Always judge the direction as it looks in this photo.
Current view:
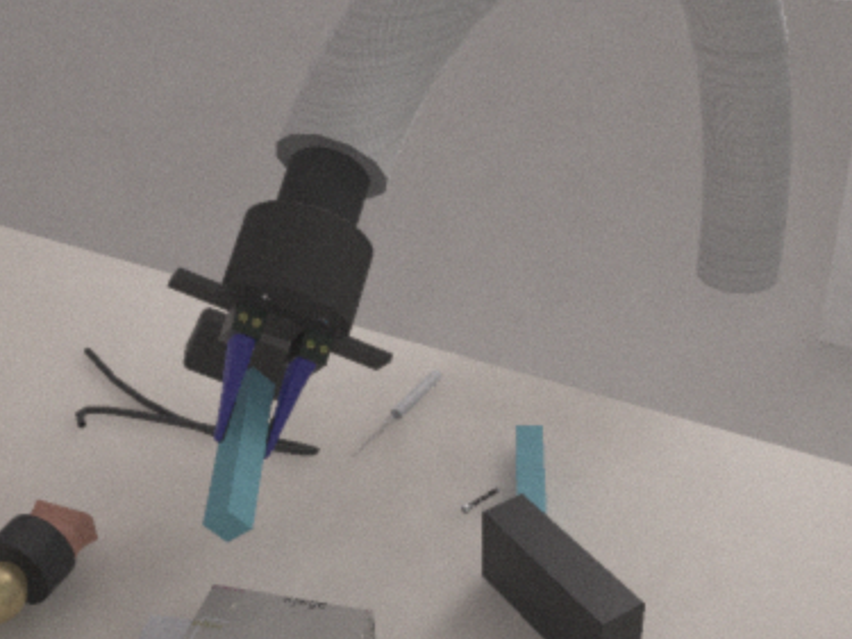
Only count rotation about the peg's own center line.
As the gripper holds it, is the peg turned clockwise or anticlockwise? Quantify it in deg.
24° clockwise
